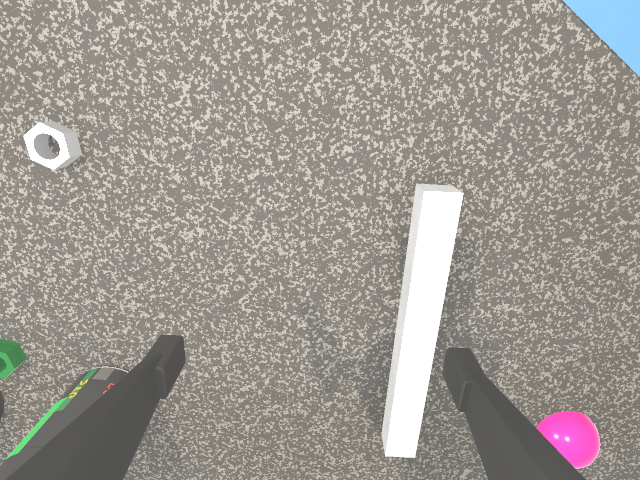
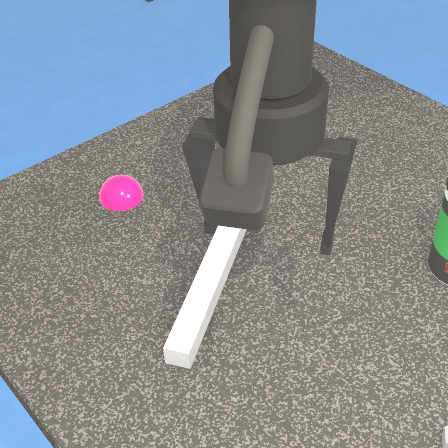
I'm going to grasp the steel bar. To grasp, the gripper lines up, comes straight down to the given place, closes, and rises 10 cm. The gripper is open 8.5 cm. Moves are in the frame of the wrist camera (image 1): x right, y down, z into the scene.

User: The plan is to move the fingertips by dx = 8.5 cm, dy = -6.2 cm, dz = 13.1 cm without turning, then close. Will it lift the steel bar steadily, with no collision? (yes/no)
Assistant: no

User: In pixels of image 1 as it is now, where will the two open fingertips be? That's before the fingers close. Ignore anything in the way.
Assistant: (381, 200) and (507, 206)

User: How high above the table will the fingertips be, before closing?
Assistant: 0.8 cm

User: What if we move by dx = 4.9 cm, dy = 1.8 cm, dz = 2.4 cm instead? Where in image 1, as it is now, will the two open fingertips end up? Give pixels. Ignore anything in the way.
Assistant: (332, 376) and (549, 386)

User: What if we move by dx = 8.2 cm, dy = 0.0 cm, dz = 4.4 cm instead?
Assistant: (405, 320) and (597, 329)

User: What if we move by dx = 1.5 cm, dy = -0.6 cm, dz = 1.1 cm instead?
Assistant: (239, 324) and (476, 335)
